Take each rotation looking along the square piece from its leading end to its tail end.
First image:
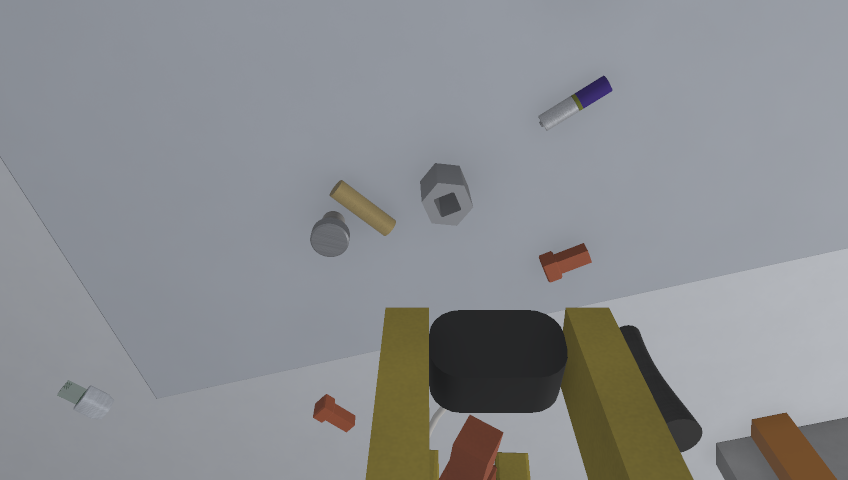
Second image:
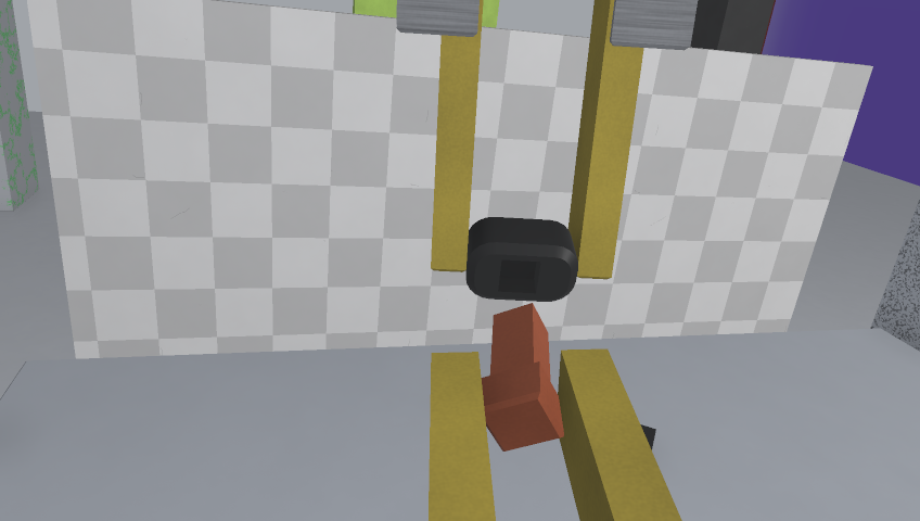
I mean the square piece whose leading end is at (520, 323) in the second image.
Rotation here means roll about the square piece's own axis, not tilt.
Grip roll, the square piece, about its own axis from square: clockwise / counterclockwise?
Clockwise

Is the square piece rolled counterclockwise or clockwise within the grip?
Clockwise

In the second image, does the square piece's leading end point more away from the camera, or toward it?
Away
